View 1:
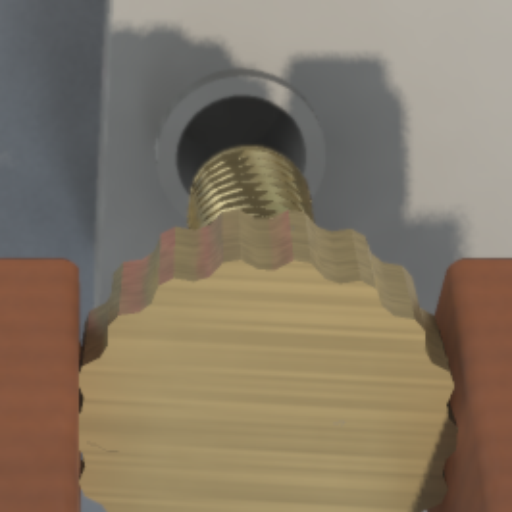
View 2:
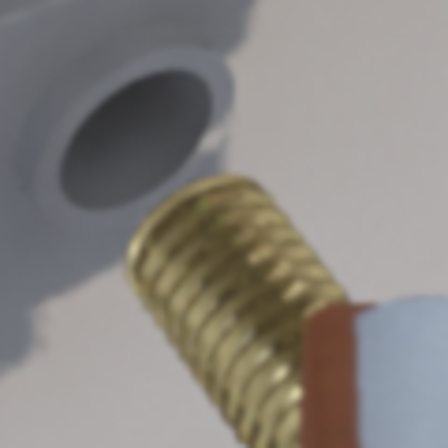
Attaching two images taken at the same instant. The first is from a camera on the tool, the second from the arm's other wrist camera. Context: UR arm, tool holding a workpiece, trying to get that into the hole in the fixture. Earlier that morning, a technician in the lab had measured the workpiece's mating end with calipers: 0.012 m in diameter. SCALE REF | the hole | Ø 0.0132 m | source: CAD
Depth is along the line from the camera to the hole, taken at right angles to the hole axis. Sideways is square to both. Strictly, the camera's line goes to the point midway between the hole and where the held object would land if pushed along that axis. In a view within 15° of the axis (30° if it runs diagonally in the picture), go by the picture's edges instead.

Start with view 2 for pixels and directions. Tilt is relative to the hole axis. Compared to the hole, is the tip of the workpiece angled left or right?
Right.
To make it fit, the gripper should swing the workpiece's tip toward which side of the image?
Left
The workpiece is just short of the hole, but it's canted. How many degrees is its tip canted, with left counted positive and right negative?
-3°
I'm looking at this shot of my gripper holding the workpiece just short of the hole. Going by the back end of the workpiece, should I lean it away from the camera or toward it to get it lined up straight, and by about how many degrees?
Away from the camera, 5°
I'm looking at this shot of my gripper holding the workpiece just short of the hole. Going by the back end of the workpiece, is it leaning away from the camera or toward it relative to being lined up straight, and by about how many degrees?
Toward the camera, 5°
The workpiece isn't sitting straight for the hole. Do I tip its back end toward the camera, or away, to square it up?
Away
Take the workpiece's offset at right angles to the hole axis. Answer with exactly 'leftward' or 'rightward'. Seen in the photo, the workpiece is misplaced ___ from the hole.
leftward
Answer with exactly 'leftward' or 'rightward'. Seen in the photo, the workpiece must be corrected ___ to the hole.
rightward
